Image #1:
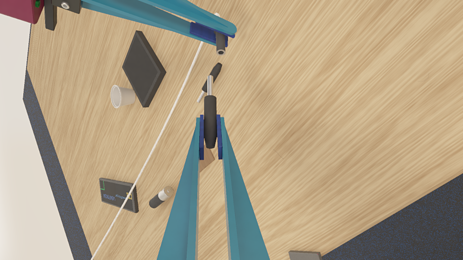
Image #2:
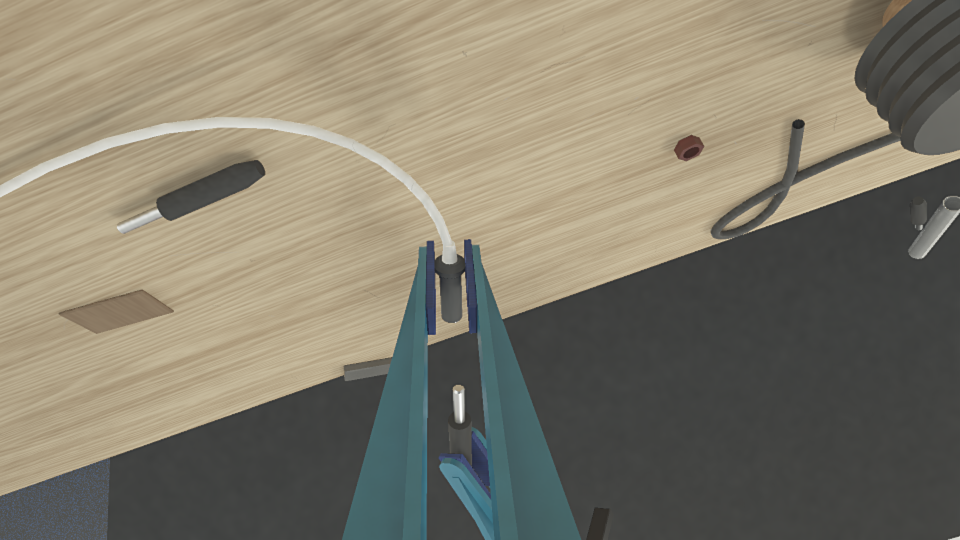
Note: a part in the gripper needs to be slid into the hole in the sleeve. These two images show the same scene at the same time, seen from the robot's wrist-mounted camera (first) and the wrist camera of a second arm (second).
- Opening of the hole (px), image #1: [220, 52]
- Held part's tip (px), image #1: [210, 76]
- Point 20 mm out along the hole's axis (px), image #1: [221, 74]
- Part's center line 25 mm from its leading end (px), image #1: [210, 107]
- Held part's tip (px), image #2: [458, 388]
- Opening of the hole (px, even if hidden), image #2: [451, 315]
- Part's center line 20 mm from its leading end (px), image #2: [459, 423]
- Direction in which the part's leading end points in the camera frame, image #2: [0.00, -0.77, -0.64]
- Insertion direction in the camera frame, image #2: [0.00, -0.76, -0.66]
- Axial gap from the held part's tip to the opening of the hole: 25 mm
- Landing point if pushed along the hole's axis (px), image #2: [456, 338]
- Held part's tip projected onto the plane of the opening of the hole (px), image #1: [209, 47]
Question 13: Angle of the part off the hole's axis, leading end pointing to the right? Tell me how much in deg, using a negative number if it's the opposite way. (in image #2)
0
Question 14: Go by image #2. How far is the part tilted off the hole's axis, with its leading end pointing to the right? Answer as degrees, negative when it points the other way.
0
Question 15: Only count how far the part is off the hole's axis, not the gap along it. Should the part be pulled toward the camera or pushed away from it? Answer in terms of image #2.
pushed
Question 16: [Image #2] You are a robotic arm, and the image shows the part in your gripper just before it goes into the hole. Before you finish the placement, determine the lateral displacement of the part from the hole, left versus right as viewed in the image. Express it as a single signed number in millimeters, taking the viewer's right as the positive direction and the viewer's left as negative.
+1 mm
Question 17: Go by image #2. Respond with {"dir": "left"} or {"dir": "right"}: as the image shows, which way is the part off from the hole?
{"dir": "right"}
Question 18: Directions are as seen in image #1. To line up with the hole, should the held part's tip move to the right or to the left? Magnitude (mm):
8 mm right
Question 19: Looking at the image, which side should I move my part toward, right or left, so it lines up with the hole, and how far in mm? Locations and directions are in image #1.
Right, 8 mm
